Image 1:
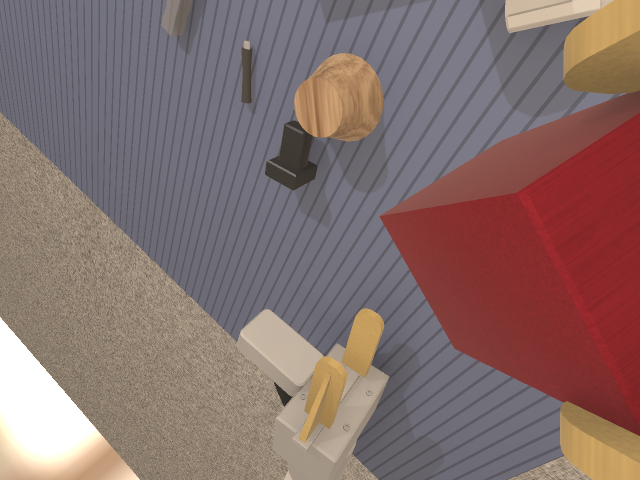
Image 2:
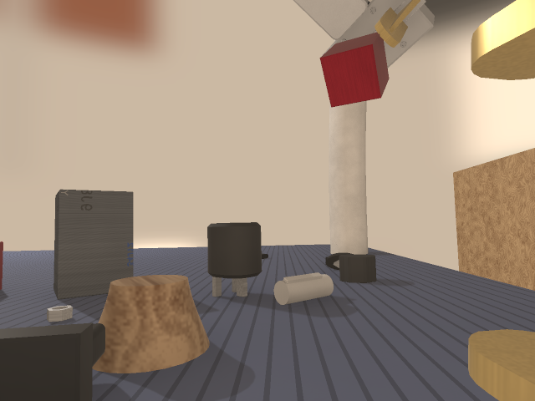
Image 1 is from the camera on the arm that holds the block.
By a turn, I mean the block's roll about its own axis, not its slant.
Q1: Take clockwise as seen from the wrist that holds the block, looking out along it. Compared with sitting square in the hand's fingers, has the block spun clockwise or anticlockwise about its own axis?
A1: anticlockwise
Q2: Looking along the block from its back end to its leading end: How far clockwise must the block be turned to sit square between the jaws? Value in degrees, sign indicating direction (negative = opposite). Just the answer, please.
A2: 31.6
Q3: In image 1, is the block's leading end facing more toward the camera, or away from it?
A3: away
